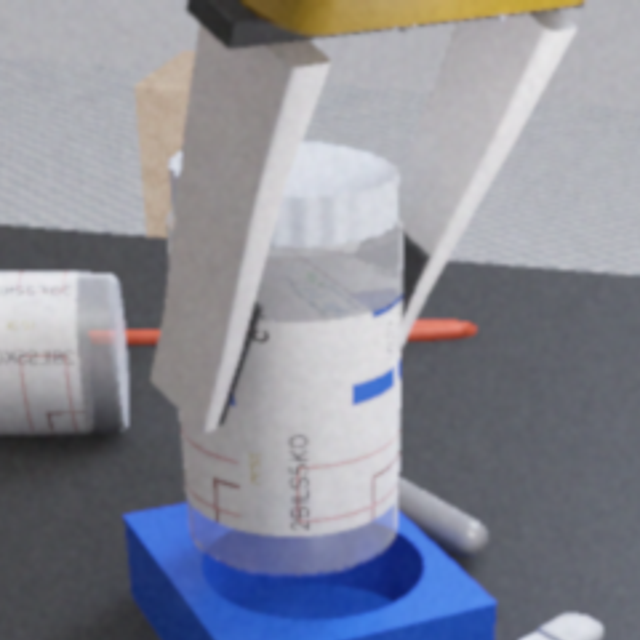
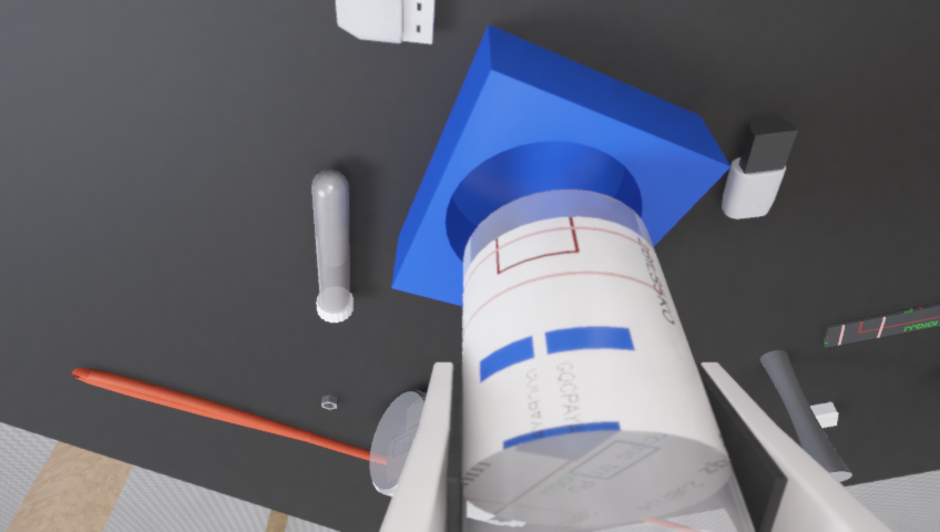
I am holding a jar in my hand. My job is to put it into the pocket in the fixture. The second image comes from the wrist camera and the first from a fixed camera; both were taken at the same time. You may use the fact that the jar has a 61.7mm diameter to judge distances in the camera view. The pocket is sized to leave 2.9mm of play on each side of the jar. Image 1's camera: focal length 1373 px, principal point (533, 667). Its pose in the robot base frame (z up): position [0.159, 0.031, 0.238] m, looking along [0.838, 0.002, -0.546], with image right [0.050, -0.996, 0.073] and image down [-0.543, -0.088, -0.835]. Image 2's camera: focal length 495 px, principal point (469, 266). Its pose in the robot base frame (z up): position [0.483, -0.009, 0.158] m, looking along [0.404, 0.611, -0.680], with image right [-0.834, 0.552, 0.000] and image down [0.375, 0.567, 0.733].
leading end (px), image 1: (294, 529)
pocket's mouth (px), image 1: (314, 562)
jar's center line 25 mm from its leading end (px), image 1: (292, 453)
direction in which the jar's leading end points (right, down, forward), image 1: [-0.07, 0.83, 0.55]
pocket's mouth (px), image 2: (542, 225)
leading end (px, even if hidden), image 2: (554, 257)
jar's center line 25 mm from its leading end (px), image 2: (564, 316)
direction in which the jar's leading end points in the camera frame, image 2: [0.00, -0.73, 0.68]
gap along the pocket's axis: 11.1 mm
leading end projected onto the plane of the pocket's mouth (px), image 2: (550, 235)
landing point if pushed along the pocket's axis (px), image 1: (294, 561)
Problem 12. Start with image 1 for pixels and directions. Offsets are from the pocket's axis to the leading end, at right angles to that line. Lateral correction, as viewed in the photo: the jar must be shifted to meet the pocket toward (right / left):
Right
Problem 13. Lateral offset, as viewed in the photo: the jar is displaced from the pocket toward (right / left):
Left
